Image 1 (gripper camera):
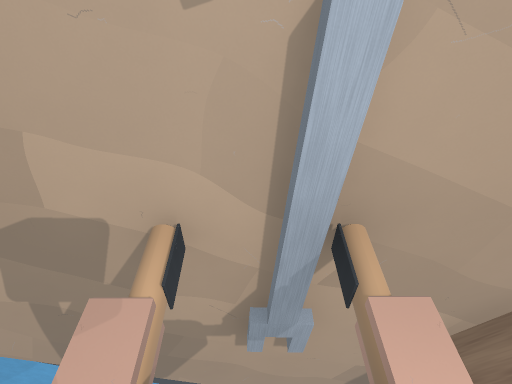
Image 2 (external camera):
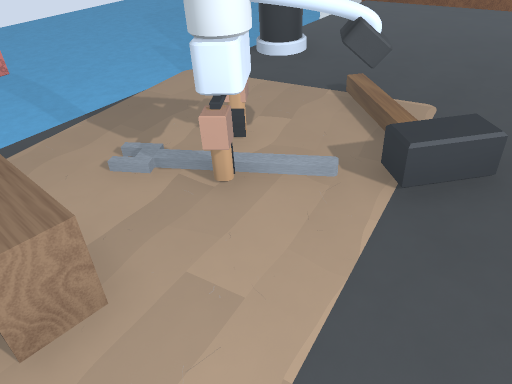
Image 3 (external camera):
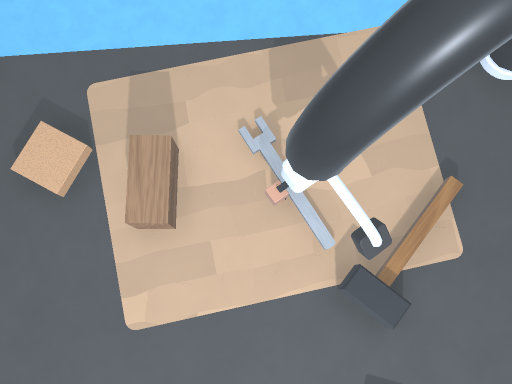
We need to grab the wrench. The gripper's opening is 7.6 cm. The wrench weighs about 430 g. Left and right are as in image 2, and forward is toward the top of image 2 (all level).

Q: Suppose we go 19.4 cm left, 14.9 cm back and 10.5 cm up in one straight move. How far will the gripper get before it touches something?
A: About 16.2 cm
